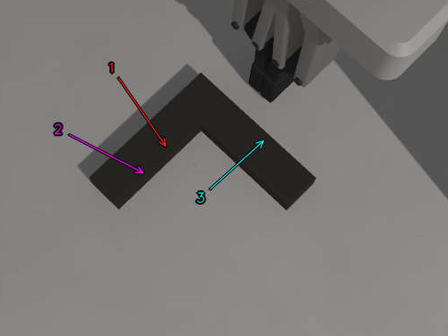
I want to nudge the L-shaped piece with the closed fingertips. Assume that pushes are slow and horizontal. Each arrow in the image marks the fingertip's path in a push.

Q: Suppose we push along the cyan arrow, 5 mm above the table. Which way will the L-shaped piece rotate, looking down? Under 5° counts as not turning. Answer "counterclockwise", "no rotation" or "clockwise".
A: counterclockwise
